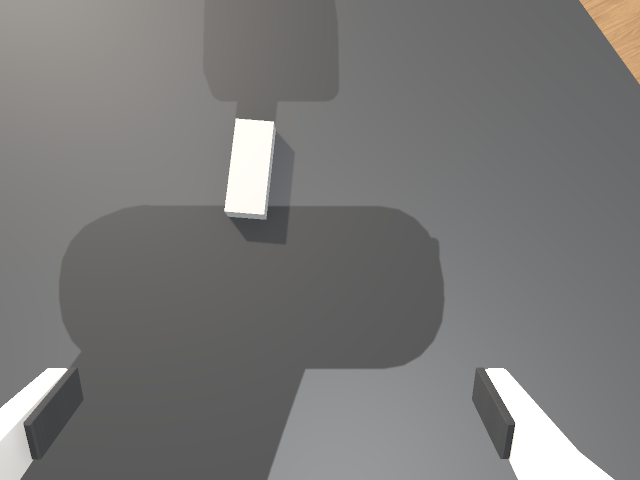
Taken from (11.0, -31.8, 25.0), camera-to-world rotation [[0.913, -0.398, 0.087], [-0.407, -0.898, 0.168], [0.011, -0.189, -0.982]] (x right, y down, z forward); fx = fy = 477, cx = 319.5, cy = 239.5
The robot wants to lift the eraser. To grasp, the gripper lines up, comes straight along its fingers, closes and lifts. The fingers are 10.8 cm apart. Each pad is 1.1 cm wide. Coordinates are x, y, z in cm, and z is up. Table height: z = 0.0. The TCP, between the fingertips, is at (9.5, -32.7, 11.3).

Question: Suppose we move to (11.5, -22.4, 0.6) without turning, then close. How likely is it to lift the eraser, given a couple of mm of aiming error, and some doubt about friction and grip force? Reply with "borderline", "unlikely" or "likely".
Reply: likely

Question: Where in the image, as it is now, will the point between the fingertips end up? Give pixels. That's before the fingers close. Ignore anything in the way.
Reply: (252, 165)
